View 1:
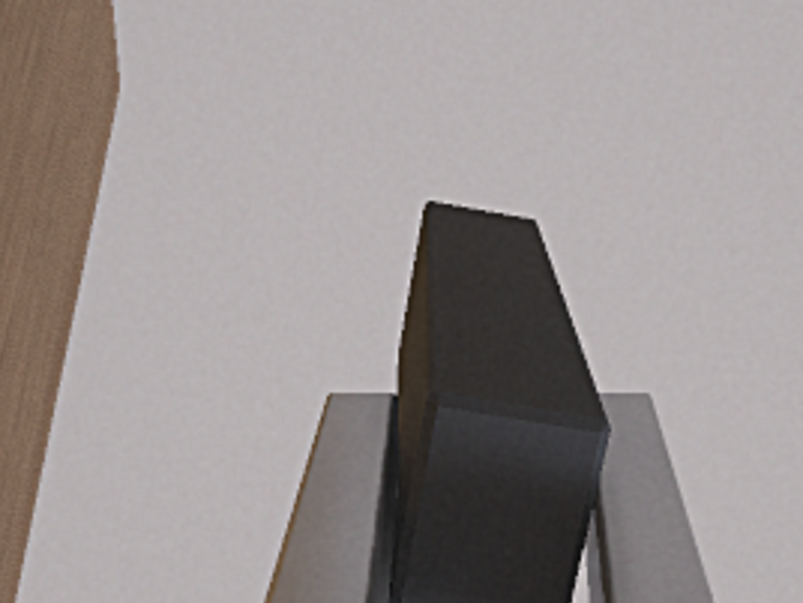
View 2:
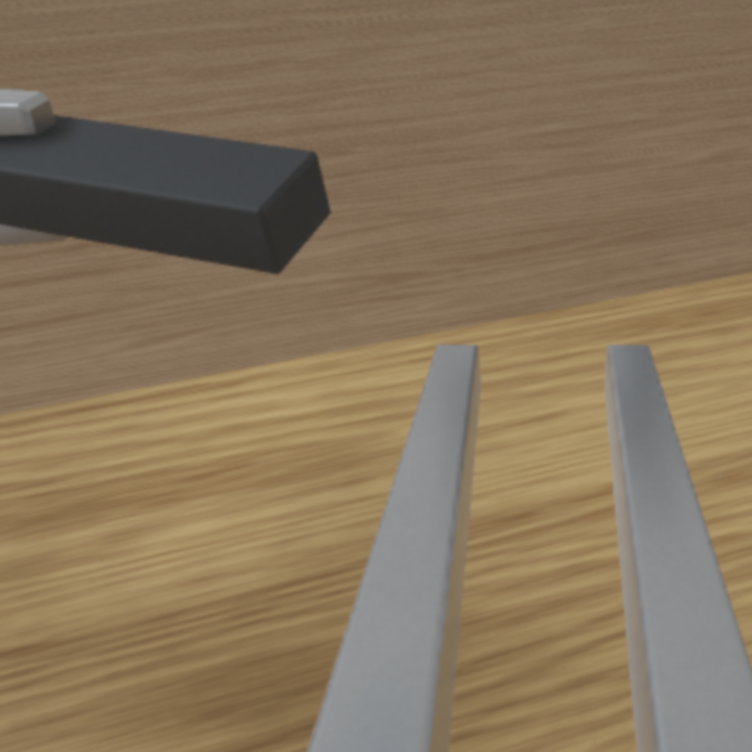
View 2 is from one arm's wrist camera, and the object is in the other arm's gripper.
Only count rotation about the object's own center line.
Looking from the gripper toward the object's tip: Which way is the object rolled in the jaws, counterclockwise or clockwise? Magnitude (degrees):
clockwise, 10.7°
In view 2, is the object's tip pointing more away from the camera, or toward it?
toward
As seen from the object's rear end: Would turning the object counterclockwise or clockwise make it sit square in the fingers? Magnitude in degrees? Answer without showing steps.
counterclockwise, 10.7°
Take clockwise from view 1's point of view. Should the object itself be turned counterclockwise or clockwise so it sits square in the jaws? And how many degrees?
counterclockwise, 10.7°
